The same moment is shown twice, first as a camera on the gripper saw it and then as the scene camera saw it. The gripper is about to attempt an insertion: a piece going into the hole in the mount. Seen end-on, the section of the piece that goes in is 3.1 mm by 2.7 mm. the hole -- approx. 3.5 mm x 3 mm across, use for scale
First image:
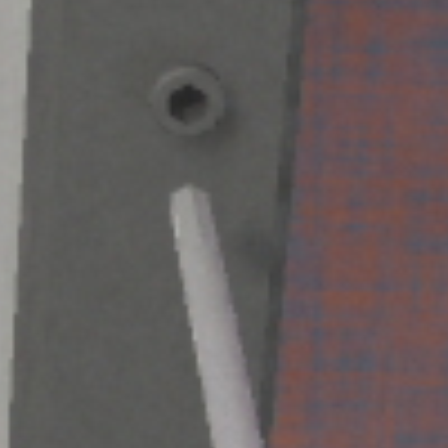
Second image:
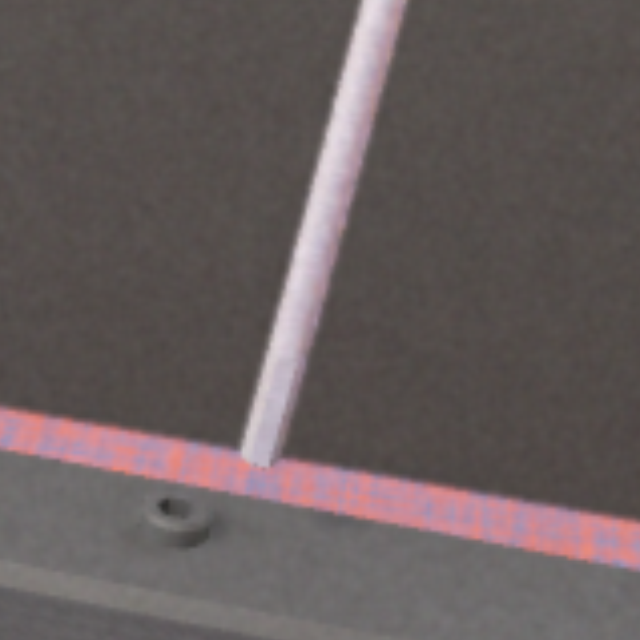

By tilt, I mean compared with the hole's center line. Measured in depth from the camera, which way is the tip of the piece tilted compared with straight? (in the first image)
Toward the camera
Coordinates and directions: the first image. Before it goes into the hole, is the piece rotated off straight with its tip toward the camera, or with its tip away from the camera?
It's rotated with its tip toward the camera.
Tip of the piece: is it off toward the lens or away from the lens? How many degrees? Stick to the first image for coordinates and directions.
Toward the lens, 4.7°
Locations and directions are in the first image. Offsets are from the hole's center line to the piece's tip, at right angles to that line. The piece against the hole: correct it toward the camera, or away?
toward the camera
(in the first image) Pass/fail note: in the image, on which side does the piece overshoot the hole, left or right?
Left
